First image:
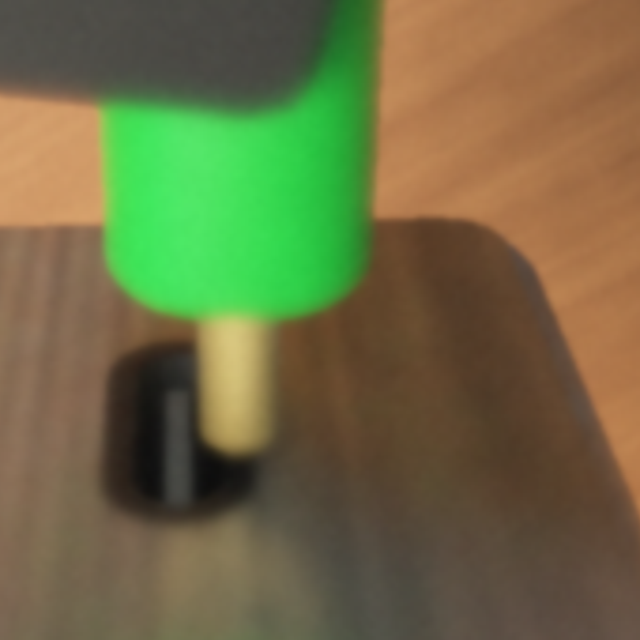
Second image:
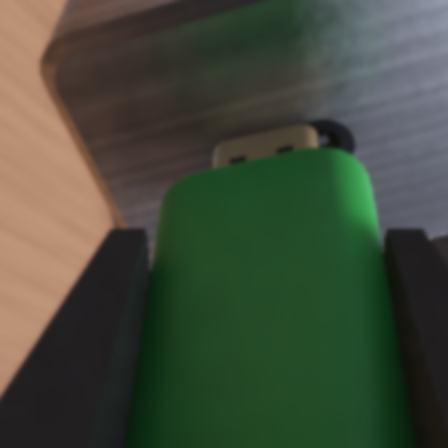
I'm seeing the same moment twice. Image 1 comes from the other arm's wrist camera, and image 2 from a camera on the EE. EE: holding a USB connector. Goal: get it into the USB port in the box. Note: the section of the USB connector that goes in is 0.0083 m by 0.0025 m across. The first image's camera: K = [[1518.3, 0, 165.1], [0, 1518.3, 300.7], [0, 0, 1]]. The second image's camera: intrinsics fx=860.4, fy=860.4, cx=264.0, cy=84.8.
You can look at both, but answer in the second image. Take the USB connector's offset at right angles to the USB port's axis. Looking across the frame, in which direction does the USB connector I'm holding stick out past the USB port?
To the left.
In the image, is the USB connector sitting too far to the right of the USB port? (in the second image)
No
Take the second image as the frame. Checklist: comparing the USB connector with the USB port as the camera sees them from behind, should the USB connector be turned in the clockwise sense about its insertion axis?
No
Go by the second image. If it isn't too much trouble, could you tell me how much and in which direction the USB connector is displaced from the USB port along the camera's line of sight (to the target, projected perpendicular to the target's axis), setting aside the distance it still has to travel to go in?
2 mm toward the camera
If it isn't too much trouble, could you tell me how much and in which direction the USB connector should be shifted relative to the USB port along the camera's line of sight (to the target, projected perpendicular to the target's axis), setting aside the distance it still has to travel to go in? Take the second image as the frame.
2 mm away from the camera
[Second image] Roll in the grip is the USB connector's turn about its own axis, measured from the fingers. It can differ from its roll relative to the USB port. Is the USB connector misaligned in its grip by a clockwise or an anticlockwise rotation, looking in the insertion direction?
Anticlockwise
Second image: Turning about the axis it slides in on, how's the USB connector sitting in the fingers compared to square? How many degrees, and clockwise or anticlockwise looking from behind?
15.3 degrees anticlockwise
